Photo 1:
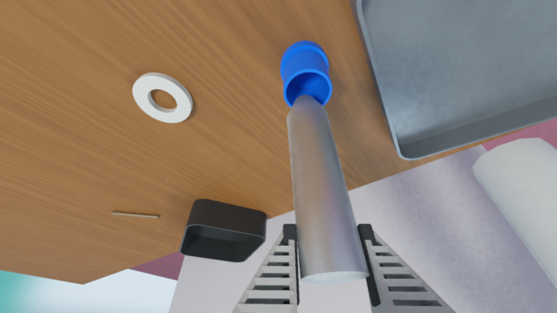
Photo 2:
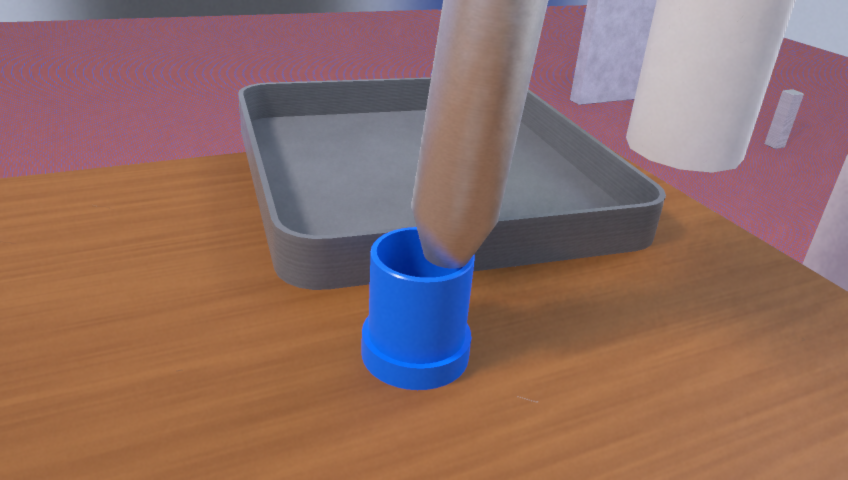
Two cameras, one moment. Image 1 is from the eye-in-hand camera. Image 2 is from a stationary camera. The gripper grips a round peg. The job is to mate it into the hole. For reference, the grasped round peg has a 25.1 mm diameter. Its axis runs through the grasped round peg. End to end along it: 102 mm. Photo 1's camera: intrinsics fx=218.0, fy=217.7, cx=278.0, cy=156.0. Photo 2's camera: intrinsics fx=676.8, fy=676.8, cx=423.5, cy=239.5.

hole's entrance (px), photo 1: (307, 92)
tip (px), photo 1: (304, 103)
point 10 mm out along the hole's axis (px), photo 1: (308, 101)
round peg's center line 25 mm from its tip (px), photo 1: (309, 130)
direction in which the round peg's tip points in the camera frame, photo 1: [-0.03, -0.79, 0.62]
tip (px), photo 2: (446, 256)
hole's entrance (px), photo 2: (422, 252)
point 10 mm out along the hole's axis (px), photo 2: (425, 222)
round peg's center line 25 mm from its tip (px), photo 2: (461, 178)
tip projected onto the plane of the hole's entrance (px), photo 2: (446, 258)
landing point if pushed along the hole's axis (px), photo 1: (304, 102)

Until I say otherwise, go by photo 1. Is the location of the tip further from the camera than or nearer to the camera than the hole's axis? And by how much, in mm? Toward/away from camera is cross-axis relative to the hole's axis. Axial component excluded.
further, 6.9 mm

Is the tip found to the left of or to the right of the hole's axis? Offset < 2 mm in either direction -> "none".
left

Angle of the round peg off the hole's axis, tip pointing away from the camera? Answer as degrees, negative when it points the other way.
-5

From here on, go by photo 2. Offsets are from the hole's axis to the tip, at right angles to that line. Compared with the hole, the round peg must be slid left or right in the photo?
Left

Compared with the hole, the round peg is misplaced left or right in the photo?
Right
